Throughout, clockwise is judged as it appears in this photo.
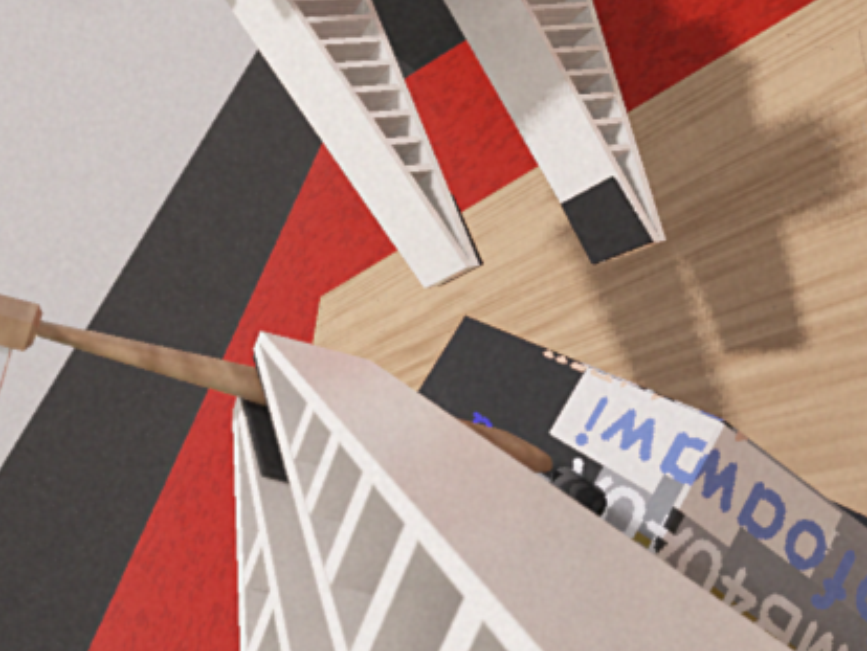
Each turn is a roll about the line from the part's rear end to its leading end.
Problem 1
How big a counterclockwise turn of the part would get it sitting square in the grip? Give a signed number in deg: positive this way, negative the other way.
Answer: -16
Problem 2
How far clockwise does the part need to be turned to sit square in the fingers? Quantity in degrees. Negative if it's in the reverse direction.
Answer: 16
